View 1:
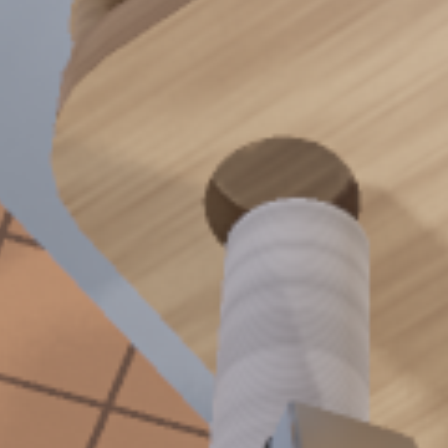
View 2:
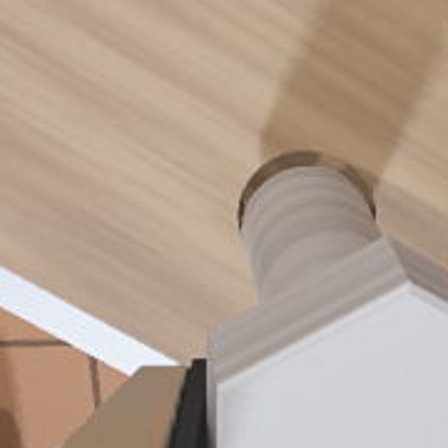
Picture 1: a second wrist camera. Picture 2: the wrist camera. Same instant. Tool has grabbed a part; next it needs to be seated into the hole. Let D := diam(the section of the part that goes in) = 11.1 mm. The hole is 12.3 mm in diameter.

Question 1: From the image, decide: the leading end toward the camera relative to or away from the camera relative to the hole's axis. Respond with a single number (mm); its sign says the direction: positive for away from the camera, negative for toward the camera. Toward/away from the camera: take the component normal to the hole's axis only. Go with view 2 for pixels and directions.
-1
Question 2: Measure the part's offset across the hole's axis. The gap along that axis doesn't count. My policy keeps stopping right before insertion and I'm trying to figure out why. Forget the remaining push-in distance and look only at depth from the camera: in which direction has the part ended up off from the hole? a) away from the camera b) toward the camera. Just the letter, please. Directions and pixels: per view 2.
b
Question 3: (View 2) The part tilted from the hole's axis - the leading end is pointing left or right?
left
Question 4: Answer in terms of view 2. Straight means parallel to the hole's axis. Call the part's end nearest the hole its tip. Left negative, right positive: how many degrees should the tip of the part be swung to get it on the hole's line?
8°
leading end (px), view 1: (298, 253)
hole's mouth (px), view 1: (282, 203)
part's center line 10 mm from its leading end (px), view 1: (294, 349)
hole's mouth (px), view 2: (307, 217)
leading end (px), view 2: (306, 228)
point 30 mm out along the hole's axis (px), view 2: (302, 366)
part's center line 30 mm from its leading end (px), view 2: (363, 385)
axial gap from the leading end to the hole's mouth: 6 mm
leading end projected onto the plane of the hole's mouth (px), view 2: (307, 204)
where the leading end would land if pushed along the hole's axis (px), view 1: (296, 208)
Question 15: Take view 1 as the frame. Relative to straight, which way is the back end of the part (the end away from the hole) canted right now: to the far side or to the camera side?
Far side
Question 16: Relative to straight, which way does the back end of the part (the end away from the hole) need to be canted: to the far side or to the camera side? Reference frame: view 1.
Camera side
